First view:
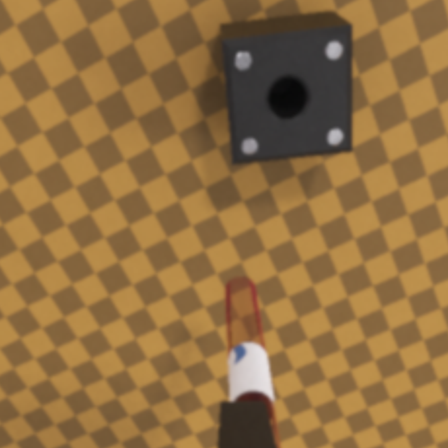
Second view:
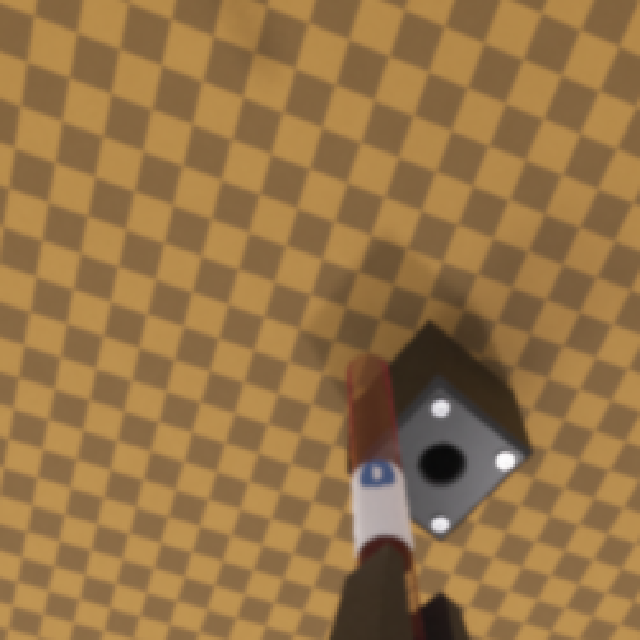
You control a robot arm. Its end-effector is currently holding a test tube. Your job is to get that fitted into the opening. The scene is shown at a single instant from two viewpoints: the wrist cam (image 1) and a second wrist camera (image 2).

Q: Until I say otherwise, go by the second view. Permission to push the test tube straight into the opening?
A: Not yet. Swing the test tube's back end 3° toward the camera, pivoting on its leading end. Shift the test tube 15.2 mm right and 41.9 mm away from the camera. Then slide it straight in.
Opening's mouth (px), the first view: x=287, y=99
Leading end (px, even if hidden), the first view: x=240, y=290
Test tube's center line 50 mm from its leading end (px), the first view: x=248, y=370
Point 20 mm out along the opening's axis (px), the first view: x=294, y=113
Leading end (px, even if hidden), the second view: x=367, y=371
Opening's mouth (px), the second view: x=442, y=465
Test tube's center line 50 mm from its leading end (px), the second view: x=379, y=497
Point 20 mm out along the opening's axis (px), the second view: x=447, y=502
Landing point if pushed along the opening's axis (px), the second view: x=367, y=313
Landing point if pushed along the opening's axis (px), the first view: x=236, y=244
